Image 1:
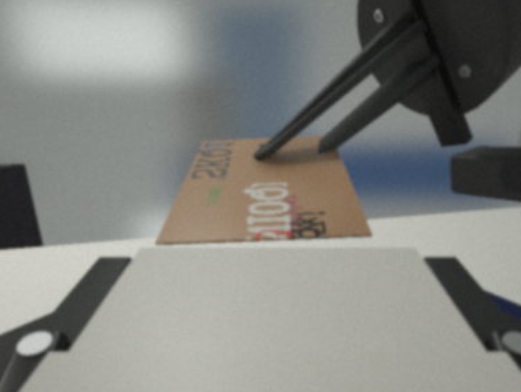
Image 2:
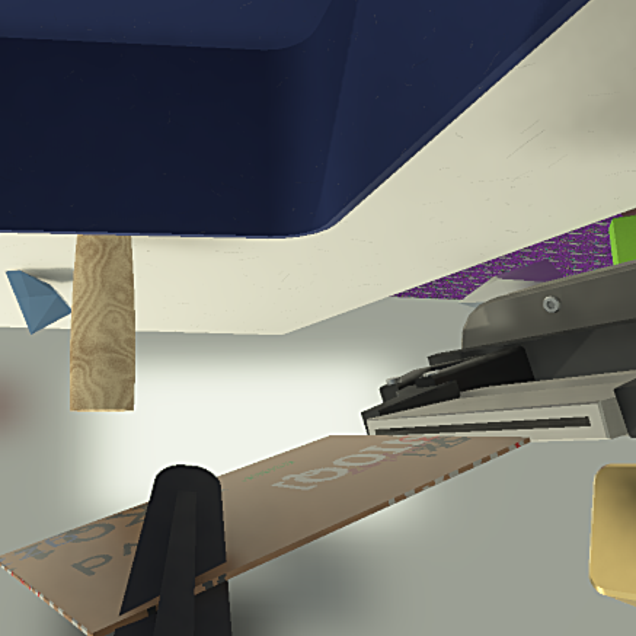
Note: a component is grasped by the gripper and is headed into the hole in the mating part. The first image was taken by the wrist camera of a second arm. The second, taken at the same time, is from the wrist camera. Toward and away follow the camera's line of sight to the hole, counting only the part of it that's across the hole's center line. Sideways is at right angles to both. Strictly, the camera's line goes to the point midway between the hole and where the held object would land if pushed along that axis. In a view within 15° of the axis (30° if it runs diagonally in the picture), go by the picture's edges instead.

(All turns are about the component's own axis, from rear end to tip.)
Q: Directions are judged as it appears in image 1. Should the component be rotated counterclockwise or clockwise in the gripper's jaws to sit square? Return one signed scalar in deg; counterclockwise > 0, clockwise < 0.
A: +30.1
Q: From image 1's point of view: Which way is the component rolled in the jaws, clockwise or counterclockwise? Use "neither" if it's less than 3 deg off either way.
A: clockwise
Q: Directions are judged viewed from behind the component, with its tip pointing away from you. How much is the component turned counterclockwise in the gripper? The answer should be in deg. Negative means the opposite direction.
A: +30.1
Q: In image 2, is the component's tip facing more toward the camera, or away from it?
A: away
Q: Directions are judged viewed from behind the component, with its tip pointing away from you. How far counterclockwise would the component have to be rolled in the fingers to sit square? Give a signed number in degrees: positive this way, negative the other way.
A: -30.1
